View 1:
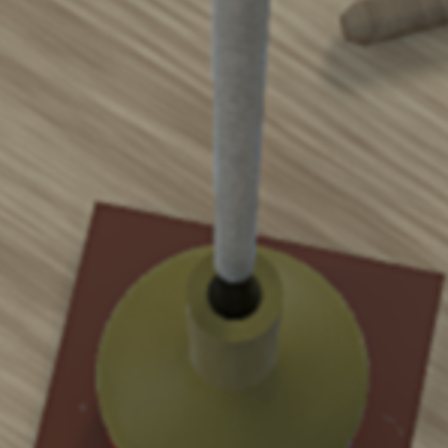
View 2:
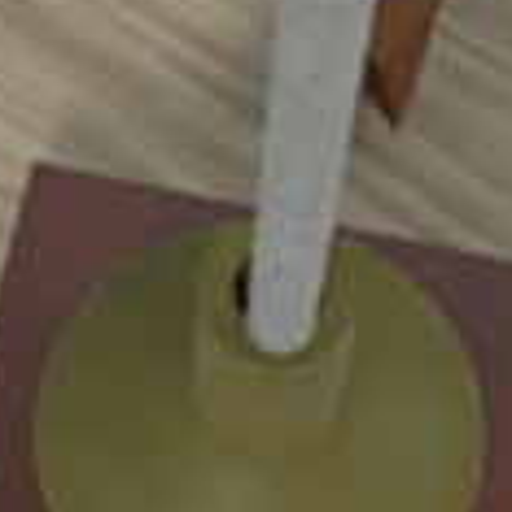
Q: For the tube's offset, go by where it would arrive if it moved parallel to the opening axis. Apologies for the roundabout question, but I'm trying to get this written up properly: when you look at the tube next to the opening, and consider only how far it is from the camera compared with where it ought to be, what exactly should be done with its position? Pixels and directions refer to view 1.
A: Move it closer to the camera

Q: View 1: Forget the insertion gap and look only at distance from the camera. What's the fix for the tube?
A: Move it toward the camera.

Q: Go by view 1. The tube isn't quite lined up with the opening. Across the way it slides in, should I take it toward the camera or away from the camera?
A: toward
